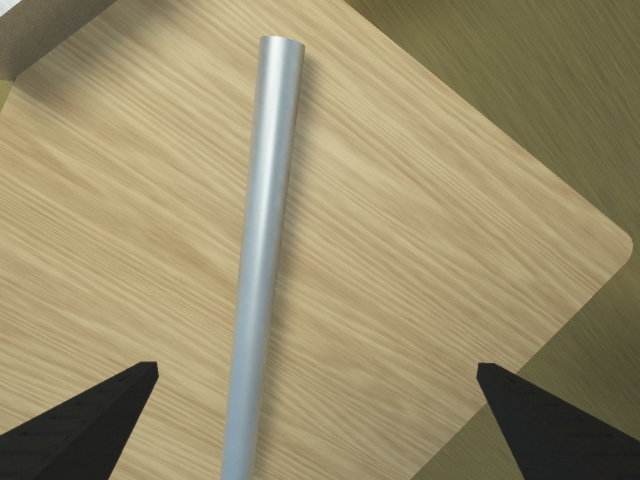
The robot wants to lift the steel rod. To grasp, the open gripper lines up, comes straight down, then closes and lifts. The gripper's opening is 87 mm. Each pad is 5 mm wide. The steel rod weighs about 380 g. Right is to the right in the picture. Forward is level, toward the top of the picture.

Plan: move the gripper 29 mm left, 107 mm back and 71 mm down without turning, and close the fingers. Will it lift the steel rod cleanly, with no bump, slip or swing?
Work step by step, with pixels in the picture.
Open fingertips: (184, 457) and (345, 458)
Their height above the table: 4 mm
Way in: clear.
The fingers overlap it by 13 mm from their tips.
Width at the pads: 17 mm
Once gripped, the pads press on it about 5° from head-on.
Weight: about 380 g
Center of mass: (255, 297), 98 mm horizontally from the middle of where it's gripped
That's more twist than the pads can resist.
Answer: No

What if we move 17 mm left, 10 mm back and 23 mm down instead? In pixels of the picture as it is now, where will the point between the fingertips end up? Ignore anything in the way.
(267, 353)

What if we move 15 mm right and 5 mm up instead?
(374, 382)

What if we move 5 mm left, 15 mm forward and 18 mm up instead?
(293, 360)

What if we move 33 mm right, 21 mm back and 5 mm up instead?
(437, 447)

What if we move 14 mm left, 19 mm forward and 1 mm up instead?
(262, 308)

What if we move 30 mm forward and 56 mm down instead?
(318, 217)
